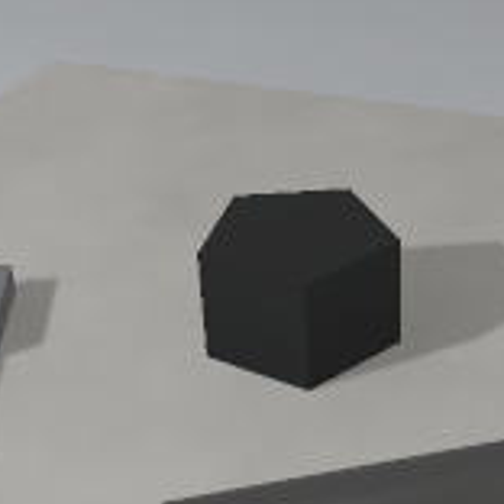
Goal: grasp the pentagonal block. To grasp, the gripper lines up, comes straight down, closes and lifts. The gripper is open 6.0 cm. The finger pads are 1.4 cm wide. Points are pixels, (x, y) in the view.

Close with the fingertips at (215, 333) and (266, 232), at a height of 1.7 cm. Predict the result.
It's held firmly, and lifts cleanly.
